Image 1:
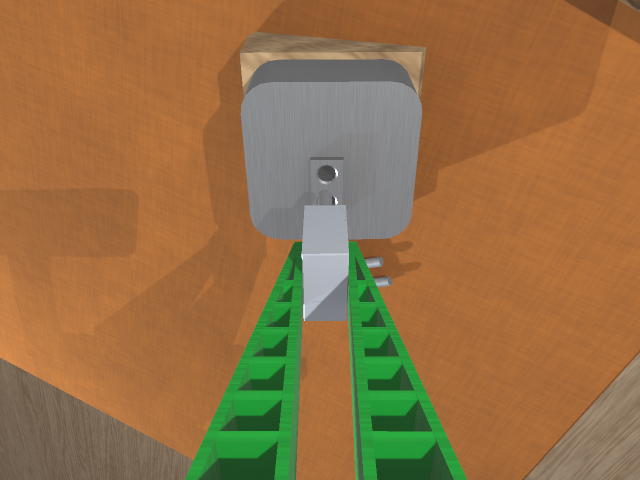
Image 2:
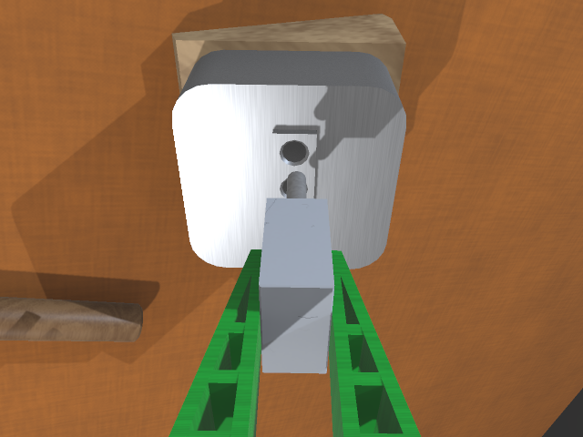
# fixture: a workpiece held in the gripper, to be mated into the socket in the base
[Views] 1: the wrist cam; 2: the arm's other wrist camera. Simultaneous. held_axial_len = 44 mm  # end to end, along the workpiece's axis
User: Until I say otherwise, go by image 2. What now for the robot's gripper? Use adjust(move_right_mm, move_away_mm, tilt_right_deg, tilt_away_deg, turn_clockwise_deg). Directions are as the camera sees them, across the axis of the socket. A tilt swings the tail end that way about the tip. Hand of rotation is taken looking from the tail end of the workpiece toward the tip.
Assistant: adjust(-0.7, 0.7, 0, 0, 0)
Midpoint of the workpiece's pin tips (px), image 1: (325, 209)
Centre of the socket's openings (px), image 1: (326, 188)
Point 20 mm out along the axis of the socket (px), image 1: (327, 216)
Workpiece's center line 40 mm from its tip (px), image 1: (325, 281)
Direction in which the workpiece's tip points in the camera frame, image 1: [0.01, -0.55, 0.83]
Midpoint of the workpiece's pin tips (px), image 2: (296, 198)
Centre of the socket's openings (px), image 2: (294, 171)
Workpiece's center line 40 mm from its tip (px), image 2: (295, 318)
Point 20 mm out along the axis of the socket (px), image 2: (293, 214)
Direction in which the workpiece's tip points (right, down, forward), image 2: [0.01, -0.59, 0.80]
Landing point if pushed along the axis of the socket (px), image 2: (296, 169)
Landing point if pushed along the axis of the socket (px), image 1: (325, 190)
